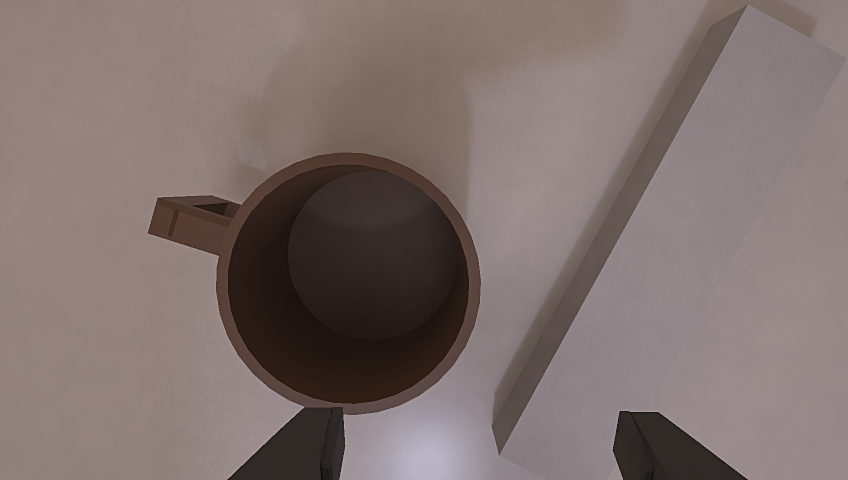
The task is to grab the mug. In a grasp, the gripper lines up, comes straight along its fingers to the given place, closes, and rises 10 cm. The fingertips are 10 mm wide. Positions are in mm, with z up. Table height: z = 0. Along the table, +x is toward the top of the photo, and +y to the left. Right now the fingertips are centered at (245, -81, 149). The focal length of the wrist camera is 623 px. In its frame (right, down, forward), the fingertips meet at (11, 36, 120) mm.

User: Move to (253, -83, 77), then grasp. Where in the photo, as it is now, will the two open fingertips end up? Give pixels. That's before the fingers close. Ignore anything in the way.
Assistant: (380, 310) and (550, 312)

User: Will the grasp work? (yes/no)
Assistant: yes
